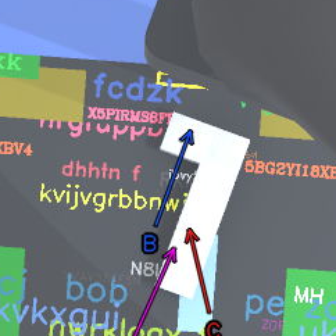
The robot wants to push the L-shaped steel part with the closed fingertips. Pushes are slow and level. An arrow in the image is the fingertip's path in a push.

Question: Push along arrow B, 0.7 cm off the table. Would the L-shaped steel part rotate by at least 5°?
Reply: Yes
